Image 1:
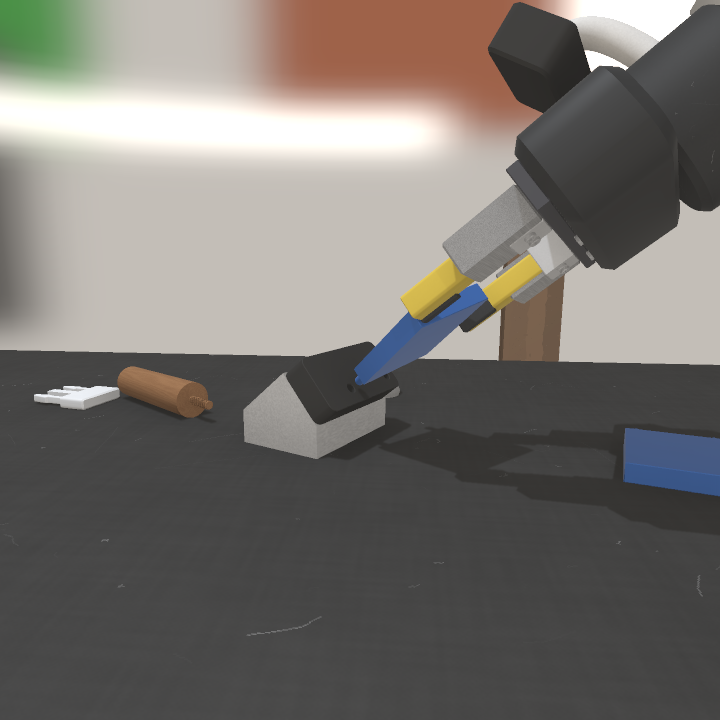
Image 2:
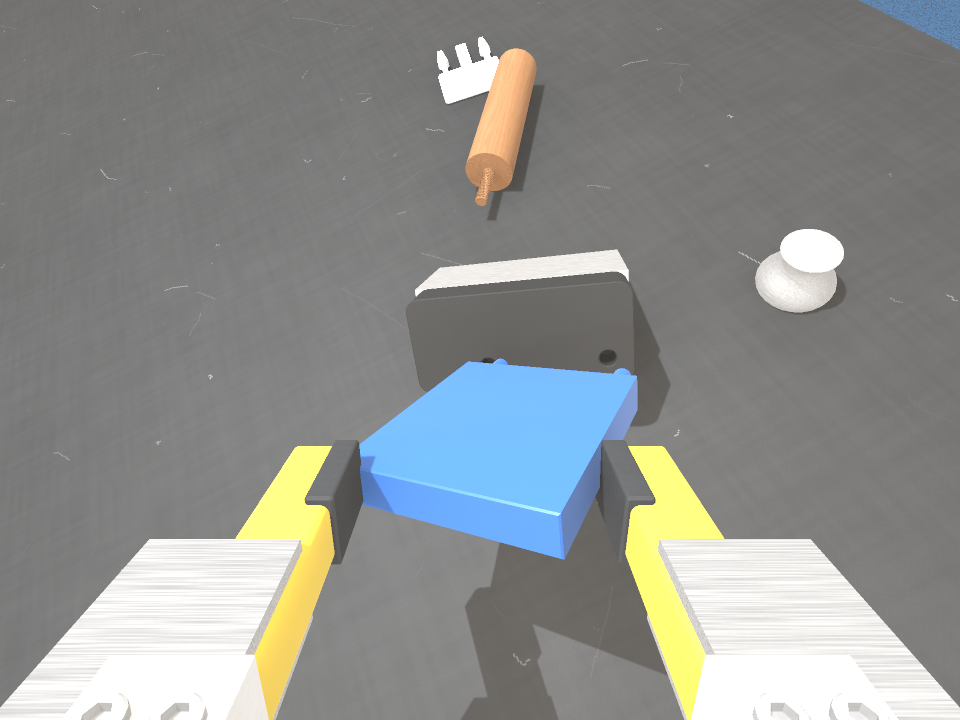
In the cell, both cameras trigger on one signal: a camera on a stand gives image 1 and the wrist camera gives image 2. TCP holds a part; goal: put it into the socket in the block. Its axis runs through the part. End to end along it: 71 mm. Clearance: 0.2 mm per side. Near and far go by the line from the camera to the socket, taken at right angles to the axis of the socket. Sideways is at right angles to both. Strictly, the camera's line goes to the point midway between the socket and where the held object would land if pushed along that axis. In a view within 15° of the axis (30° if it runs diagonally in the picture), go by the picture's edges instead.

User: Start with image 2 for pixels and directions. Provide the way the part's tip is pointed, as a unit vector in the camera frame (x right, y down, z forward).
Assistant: [0.47, -0.37, 0.80]
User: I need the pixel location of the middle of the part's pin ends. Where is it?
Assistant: (559, 369)
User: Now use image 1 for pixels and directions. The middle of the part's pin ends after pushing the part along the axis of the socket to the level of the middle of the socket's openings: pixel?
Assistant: (372, 378)
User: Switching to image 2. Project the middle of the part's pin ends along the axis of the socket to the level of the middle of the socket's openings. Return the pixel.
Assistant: (559, 358)
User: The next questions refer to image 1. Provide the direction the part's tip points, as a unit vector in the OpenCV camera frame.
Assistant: [-0.44, 0.47, 0.77]
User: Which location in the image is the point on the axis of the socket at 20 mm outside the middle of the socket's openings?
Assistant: (392, 362)
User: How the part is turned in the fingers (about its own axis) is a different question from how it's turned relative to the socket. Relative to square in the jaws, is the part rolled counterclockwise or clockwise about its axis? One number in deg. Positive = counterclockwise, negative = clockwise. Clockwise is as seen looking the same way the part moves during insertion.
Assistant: 8
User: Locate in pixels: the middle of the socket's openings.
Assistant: (369, 381)
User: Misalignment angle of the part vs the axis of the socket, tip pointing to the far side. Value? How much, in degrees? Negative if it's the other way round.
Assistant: 19
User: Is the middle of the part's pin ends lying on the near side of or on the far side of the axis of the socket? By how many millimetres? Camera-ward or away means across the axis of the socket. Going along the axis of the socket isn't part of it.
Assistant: Far side, 4.4 mm
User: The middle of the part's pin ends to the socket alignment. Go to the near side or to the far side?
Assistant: Near side
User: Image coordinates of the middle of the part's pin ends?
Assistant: (383, 370)
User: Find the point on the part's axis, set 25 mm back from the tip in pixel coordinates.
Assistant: (404, 349)
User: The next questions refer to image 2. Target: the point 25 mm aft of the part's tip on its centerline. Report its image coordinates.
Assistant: (528, 405)
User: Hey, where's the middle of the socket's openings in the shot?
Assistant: (546, 362)
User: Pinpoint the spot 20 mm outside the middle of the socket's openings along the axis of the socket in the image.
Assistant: (544, 387)
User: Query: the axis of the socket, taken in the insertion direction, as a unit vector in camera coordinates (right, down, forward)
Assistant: [0.16, -0.37, 0.92]
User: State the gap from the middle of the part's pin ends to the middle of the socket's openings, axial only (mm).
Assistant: 9.5 mm
